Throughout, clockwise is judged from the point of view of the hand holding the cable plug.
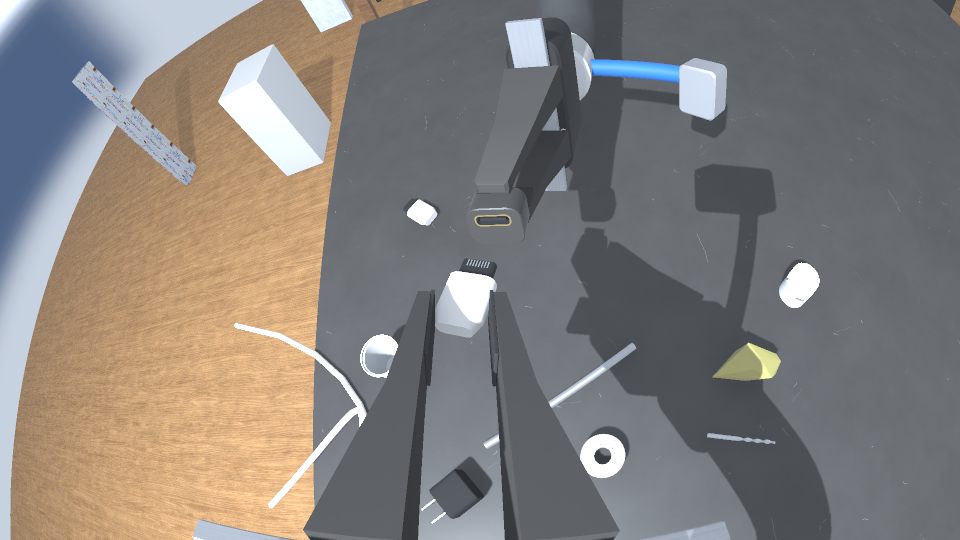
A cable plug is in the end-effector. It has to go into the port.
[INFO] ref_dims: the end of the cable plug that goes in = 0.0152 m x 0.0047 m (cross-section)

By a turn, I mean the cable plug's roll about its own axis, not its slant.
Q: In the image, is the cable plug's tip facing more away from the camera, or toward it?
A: Away
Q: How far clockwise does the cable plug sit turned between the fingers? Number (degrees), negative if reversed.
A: -11.3
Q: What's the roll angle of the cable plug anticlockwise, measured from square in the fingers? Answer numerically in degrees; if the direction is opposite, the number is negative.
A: 11.3
